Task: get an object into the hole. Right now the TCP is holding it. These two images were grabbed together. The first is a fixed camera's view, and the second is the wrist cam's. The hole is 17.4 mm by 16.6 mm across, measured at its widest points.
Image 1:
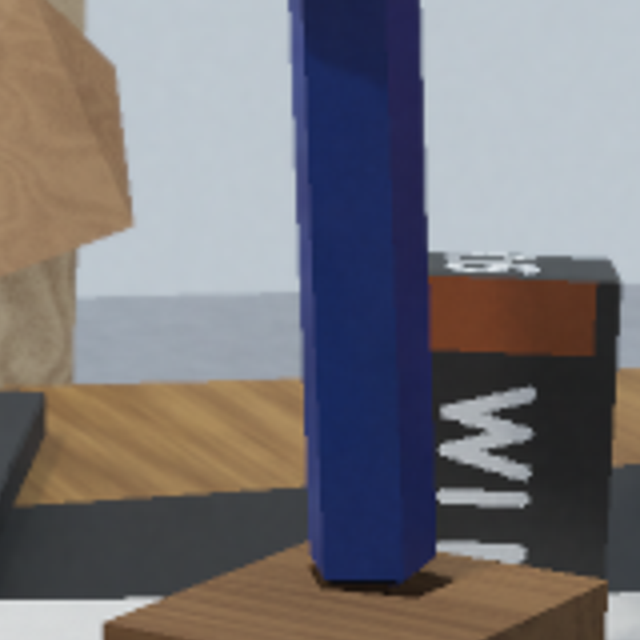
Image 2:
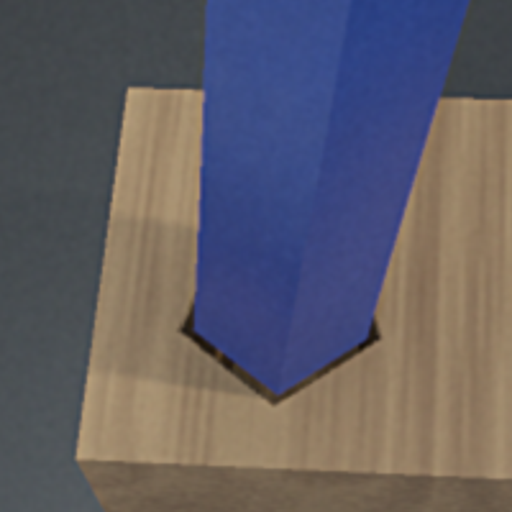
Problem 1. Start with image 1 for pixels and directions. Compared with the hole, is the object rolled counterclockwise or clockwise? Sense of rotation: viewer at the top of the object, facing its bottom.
counterclockwise
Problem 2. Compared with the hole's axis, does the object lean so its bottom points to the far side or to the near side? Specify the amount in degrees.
far side, 6°
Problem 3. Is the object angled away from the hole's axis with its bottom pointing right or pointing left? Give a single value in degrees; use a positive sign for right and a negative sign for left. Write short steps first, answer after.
Bottom at [370, 568]
50 mm back along its center line: [356, 152]
If it were straight, that would be at [390, 144]
The difference has a component of 33.4 px left
At about 8.9 px/mm, that's 33.4 / 8.9 = 3.8 mm
Its top leans asin(3.8 / 50) = 4° that way, so its bottom points right
Final answer: 4
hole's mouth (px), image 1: [379, 577]
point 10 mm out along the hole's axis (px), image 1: [383, 494]
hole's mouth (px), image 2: [281, 303]
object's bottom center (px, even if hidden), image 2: [280, 311]
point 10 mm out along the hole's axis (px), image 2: [274, 256]
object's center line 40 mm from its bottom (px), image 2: [317, 93]
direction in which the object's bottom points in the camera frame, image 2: [-0.09, 0.49, 0.87]
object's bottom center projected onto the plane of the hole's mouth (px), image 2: [281, 315]
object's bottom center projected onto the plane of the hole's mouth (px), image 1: [370, 576]
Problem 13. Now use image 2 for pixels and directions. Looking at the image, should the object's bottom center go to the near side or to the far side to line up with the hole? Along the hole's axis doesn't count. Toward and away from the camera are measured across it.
far side
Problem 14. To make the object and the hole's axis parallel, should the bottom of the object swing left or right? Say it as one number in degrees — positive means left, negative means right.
-7
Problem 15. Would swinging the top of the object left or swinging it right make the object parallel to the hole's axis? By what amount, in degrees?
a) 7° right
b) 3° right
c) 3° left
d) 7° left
d
